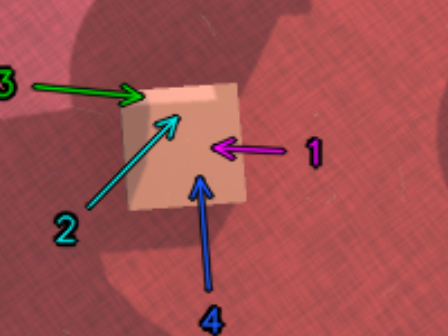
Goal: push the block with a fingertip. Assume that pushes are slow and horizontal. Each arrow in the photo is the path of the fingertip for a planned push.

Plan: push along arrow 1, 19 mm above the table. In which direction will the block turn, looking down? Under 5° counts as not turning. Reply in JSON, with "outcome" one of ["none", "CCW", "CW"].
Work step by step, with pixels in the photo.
The push goes from [283, 151] to [215, 147].
In the photo, it goes mostly left.
The center of mass is at [180, 149].
The push's line passes through the center of mass.
Pushing left, through the center of mass, slides it with almost no turn.
Answer: {"outcome": "none"}
